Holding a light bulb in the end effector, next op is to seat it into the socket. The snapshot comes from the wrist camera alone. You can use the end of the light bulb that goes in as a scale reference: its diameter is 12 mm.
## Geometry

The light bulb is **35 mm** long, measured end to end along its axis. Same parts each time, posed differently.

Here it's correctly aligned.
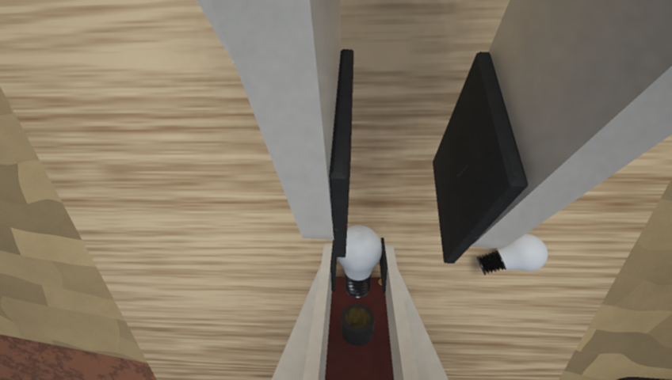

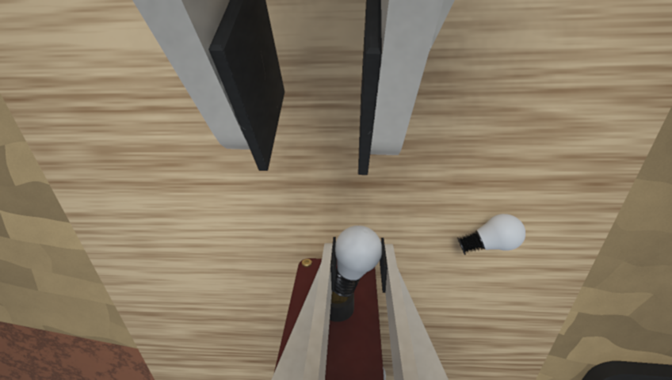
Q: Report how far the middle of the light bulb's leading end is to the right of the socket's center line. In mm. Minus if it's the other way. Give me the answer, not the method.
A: 3

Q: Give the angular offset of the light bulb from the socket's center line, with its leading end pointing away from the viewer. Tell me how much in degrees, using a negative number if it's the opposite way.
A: 1

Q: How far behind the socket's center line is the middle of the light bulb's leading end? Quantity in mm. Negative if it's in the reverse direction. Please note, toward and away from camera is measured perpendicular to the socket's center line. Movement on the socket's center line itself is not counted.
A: -8
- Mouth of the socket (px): (337, 294)
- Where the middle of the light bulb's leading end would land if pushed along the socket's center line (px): (343, 305)

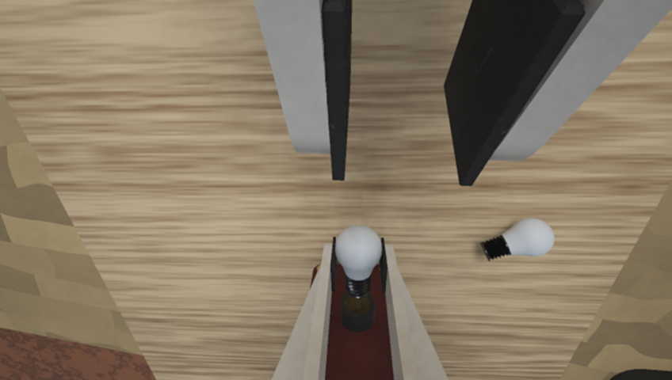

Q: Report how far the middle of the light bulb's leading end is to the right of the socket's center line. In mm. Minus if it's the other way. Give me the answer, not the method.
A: 0

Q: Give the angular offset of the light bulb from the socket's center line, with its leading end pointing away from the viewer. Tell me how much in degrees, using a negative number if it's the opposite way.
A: -1

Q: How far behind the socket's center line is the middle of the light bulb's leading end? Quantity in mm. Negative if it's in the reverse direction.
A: 0
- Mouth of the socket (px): (357, 303)
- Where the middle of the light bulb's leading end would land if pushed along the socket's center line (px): (357, 302)

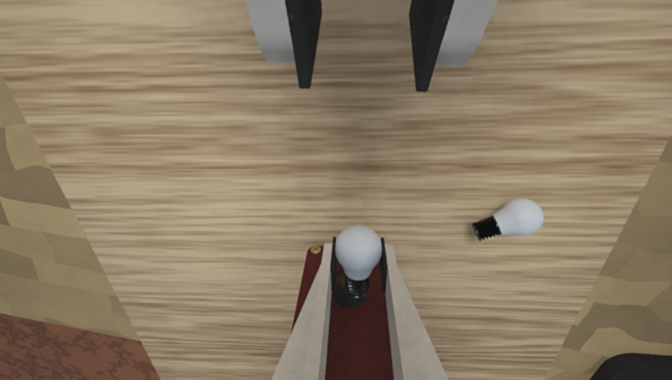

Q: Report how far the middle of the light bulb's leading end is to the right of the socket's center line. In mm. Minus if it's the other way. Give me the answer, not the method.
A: 4

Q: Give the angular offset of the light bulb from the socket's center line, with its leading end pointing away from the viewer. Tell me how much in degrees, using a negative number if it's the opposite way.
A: 0

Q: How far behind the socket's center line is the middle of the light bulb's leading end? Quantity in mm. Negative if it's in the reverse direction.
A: -7
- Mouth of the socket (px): (349, 279)
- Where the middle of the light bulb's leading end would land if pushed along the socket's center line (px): (357, 290)

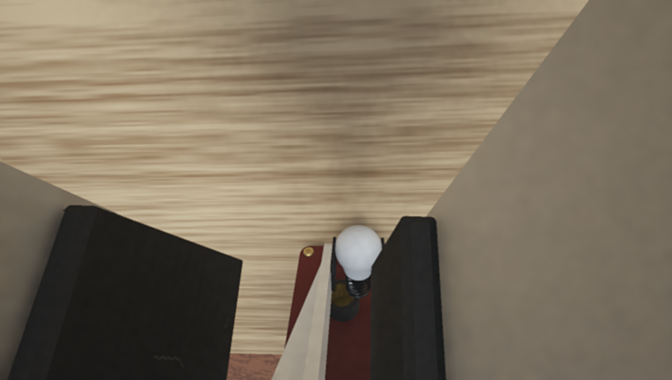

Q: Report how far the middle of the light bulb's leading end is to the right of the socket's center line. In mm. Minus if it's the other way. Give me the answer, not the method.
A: 8

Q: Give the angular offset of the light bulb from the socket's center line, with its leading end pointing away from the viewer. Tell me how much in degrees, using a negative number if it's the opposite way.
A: -12

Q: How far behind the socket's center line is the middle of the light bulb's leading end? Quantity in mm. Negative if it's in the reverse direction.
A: -1
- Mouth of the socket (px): (341, 294)
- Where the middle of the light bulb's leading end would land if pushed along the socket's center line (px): (357, 295)

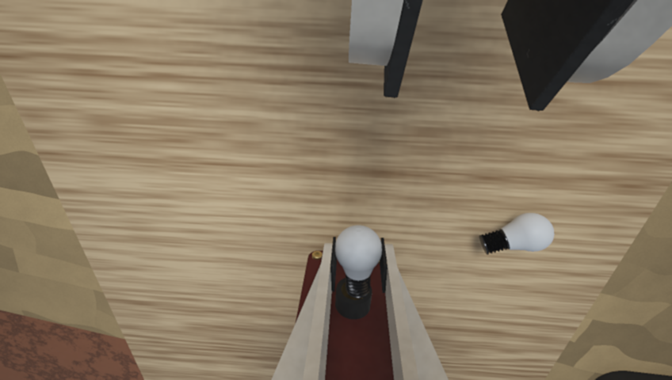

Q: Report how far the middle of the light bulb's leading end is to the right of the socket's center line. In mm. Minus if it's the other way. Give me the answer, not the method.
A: 2
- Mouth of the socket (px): (354, 289)
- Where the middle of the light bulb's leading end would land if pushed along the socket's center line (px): (357, 289)

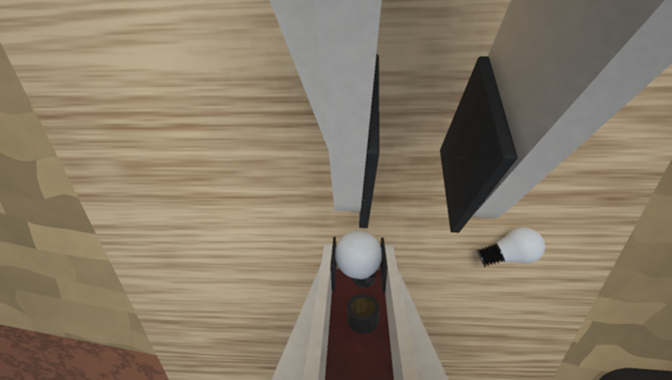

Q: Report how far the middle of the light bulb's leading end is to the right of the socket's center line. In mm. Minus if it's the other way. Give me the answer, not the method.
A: 0

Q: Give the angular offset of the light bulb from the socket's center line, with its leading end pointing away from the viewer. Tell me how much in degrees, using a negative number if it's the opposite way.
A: 22

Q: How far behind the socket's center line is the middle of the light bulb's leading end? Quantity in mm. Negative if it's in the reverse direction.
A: 0
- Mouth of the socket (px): (363, 306)
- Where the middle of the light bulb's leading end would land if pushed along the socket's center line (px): (363, 306)

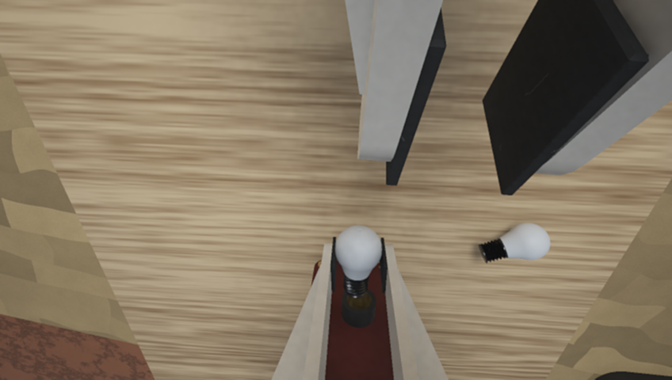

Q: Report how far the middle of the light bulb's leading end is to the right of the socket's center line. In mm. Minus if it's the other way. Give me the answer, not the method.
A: -2

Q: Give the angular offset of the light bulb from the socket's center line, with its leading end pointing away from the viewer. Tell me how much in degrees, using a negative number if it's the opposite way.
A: 0

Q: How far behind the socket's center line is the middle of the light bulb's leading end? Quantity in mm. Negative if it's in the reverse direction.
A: -3
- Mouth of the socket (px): (359, 299)
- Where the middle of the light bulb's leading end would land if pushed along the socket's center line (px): (354, 304)
